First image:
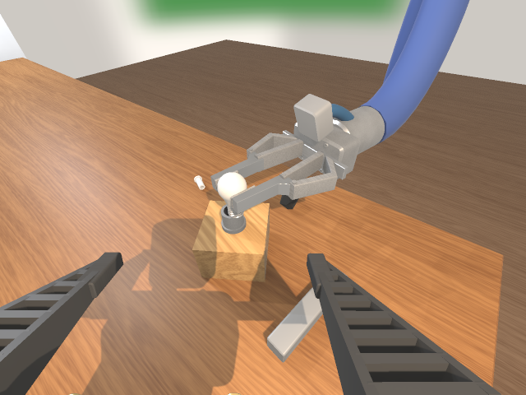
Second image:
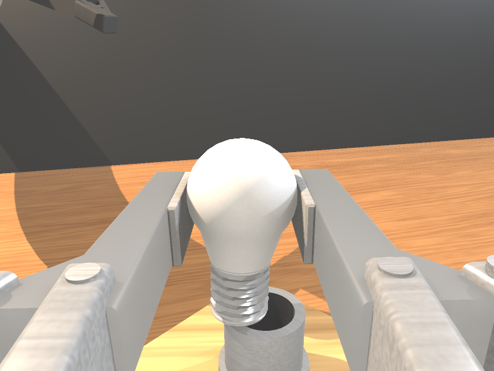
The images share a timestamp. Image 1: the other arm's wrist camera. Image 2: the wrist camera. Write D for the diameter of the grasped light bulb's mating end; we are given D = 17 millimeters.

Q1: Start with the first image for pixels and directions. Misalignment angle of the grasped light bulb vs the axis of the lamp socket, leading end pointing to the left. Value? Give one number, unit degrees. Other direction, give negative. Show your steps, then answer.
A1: Leading end at (236, 212)
30 mm back along its center line: (232, 191)
If it were straight, that would be at (233, 191)
The difference has a component of 0.5 px to the left
At about 1.02 px/mm, that's 0.5 / 1.02 = 0.5 mm
Its top leans asin(0.5 / 30) = 1° that way, so its leading end points to the right
=> -1

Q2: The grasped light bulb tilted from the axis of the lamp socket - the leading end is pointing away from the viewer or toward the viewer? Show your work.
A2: If it were straight, the grasped light bulb would be seen about 44° from end-on
It's seen about 46° from end-on
Its top leans 46 - 44 = 2° away from the viewer, so its leading end points toward the viewer
=> toward

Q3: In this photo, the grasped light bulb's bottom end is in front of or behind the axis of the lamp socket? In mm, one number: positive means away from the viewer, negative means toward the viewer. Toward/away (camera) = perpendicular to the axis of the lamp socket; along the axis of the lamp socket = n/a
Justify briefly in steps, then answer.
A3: The first image: leading end at (236, 212), lamp socket at (231, 210)
The second image: leading end at (239, 308), lamp socket at (264, 309)
Let g be the gap along the axis, d the offset away from the first image's camera, and s the offset to the right in the first image
s ≈ 4.2 mm
In the first image it looks -3.4 mm out along the axis: 0.71 g + 0.71 d - 0.01 s = -3.4
In the second image it looks 0.2 mm out along the axis: 0.8 g - 0.23 d - 0.56 s = 0.2
Solving: g = 1.4 mm, d = -6.2 mm
=> -6.2
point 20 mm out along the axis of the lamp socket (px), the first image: (229, 196)
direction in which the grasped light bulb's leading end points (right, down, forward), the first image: [0.04, 0.75, 0.66]
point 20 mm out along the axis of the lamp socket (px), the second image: (265, 249)
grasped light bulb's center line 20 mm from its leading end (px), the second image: (240, 246)
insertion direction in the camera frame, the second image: [0.00, 0.95, 0.33]
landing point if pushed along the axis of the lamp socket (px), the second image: (239, 312)
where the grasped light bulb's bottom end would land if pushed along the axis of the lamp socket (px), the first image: (236, 213)
